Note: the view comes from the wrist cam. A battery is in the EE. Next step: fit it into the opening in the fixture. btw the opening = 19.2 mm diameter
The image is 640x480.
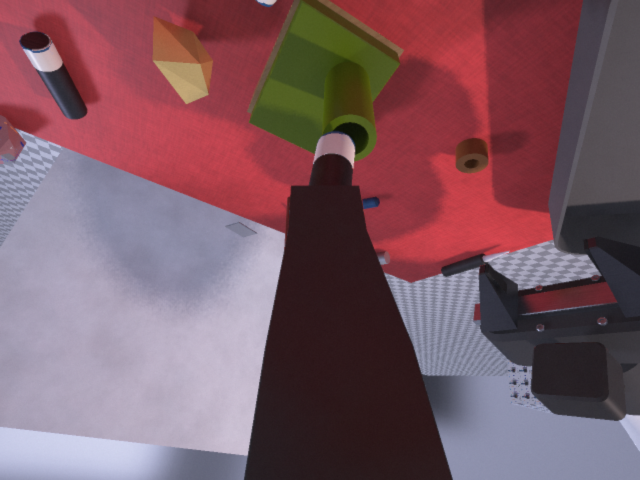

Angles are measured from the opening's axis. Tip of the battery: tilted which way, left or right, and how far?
5° to the right

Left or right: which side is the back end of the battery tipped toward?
Left

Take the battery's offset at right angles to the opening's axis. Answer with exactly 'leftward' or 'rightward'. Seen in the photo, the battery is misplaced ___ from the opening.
leftward

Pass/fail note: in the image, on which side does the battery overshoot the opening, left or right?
Left

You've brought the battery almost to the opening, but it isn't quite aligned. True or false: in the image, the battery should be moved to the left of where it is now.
False
